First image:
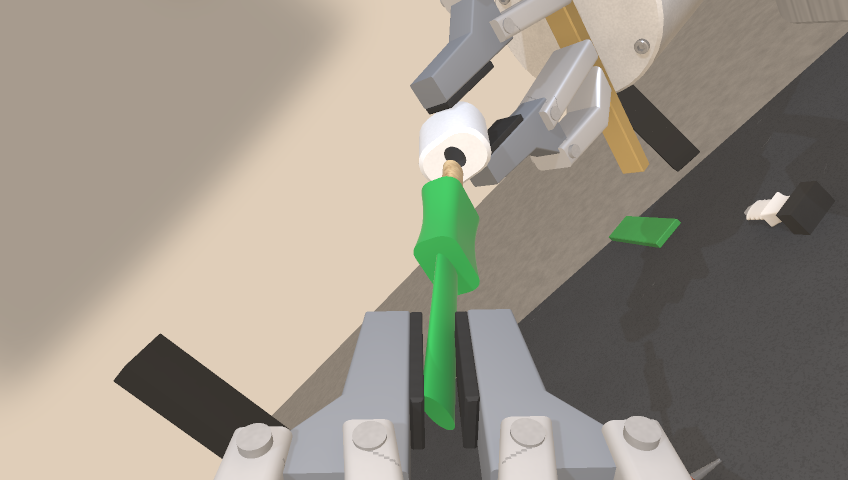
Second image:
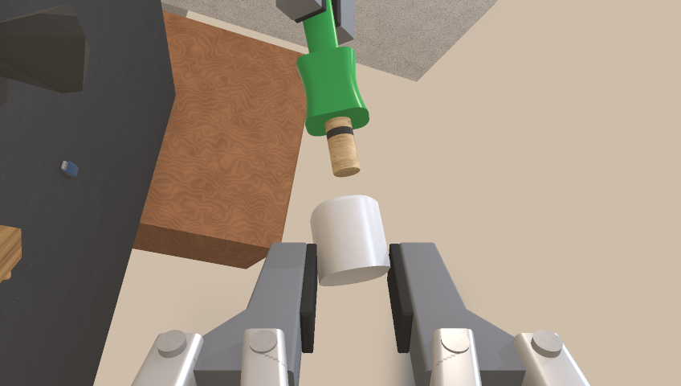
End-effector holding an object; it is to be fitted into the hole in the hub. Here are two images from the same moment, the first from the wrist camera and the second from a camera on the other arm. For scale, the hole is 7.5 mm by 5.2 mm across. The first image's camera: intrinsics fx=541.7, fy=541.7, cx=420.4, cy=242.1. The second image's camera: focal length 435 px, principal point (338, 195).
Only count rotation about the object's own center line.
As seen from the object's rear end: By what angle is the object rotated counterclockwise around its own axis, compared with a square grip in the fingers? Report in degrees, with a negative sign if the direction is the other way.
+26
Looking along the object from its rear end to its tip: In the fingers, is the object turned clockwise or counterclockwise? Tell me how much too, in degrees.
Counterclockwise, 26°
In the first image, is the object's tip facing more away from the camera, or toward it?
Away
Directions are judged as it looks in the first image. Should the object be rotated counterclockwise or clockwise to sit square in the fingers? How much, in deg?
Clockwise, 26°
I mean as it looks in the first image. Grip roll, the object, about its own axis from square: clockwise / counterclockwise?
Counterclockwise
